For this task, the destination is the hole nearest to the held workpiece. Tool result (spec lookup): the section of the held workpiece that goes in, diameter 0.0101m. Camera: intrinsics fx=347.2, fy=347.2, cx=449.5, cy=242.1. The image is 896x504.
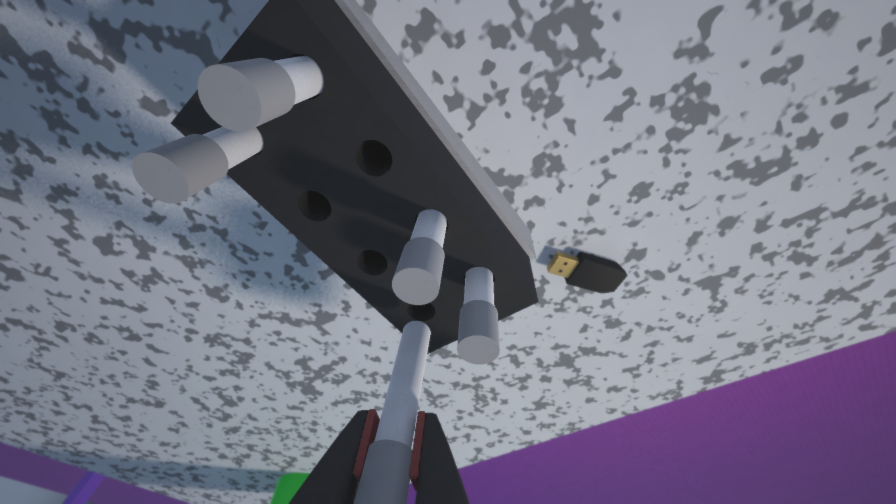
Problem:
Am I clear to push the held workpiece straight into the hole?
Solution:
Yes. It's lined up and straight, so guide it straight in.

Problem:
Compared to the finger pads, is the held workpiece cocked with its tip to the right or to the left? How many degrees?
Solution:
0 degrees
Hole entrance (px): (420, 310)
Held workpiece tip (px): (417, 329)
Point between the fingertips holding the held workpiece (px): (399, 417)
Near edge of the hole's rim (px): (423, 300)

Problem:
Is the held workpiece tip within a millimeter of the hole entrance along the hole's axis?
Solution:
No
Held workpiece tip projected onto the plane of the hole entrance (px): (421, 311)
